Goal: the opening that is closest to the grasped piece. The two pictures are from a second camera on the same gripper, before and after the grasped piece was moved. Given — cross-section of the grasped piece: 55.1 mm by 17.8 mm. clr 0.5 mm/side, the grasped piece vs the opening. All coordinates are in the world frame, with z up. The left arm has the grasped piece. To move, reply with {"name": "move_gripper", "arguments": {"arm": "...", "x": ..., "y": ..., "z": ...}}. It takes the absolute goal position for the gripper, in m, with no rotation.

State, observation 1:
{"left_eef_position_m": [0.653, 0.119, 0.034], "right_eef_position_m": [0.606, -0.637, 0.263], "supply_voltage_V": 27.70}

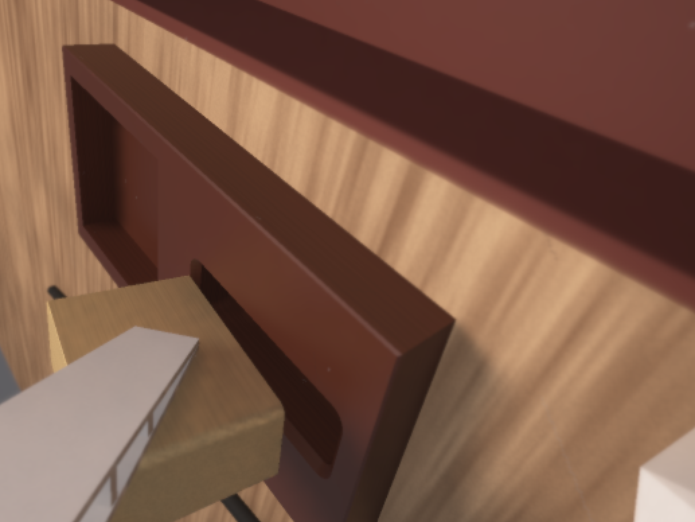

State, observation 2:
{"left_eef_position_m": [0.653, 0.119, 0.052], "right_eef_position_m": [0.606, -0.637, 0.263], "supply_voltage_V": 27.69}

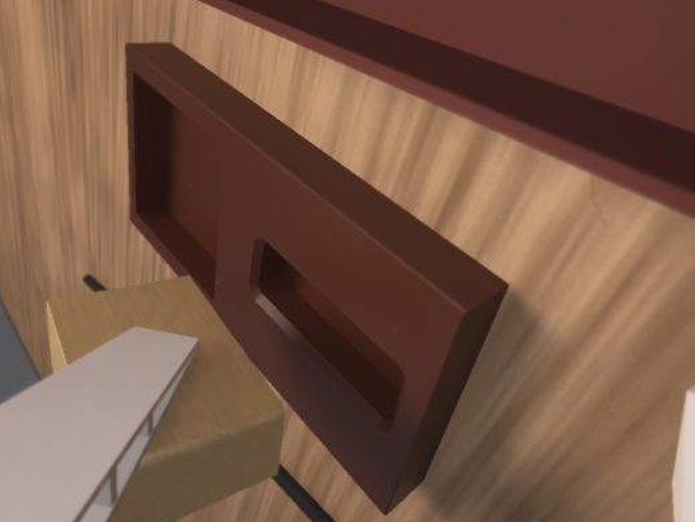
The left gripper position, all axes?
[0.653, 0.119, 0.052]
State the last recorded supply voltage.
27.69 V
